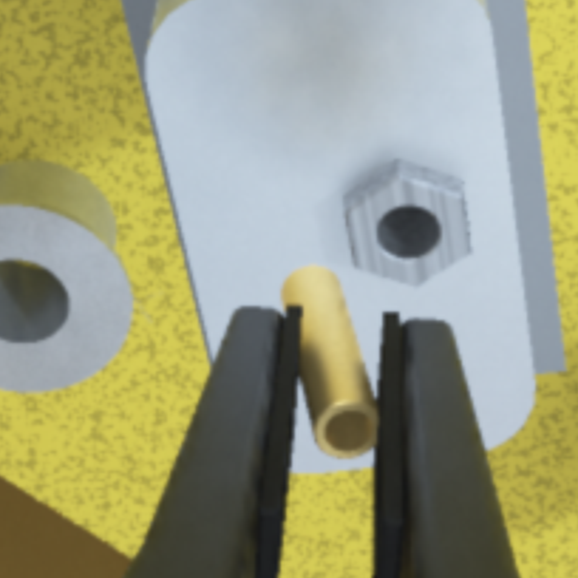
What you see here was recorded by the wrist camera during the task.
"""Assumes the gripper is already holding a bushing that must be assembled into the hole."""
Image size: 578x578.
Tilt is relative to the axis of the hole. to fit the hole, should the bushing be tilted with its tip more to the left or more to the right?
right

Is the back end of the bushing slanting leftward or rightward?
It slants rightward.

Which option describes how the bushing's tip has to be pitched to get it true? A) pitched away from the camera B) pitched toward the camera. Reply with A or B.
B

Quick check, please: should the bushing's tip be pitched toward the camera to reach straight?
Yes

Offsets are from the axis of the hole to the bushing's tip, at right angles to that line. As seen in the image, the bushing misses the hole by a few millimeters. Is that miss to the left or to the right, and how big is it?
To the left, 10.5 mm

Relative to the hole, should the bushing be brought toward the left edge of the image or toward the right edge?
It should be brought toward the right edge.

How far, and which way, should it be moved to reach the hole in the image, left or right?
10.5 mm right

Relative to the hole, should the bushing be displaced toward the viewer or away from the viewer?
Away from the viewer
